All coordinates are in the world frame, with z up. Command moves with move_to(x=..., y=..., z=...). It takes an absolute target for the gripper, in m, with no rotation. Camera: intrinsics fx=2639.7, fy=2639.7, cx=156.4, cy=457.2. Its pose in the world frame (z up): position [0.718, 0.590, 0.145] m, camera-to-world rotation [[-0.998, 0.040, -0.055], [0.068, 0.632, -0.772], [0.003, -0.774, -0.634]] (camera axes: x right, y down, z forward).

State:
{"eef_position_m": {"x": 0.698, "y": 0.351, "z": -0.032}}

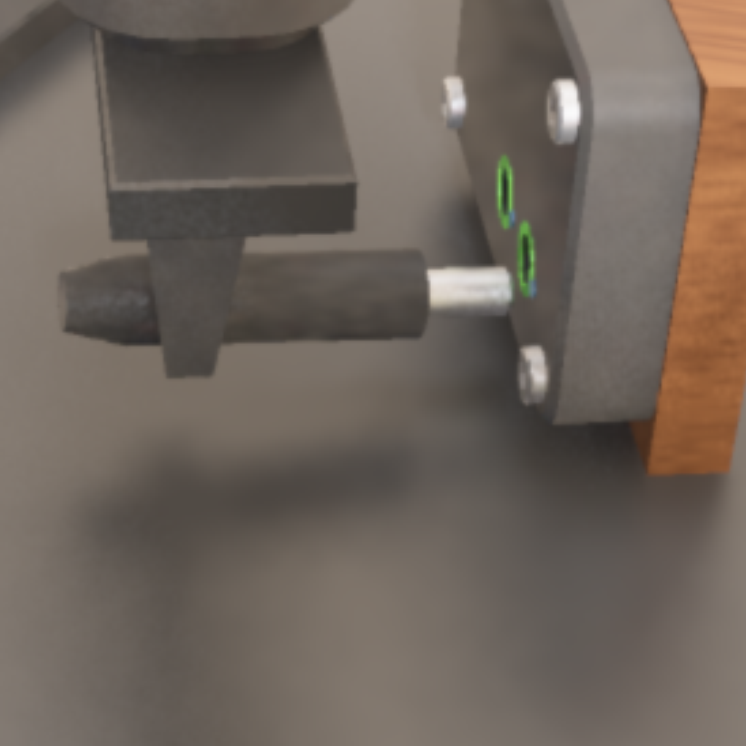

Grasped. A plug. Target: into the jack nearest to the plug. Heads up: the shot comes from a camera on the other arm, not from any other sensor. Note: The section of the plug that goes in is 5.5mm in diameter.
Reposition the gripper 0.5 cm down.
move_to(x=0.698, y=0.351, z=-0.037)
